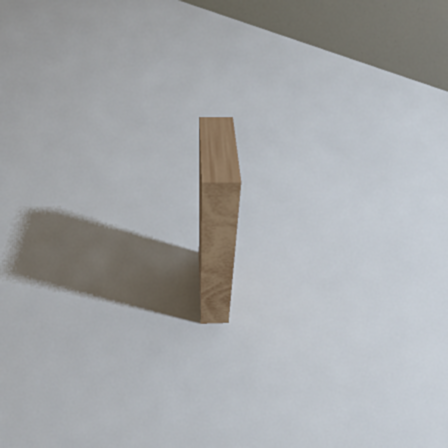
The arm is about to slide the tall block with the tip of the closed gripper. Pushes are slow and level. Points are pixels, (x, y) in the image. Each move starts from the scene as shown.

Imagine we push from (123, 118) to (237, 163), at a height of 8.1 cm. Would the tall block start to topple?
Yes

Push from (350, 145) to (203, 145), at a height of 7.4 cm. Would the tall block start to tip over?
Yes
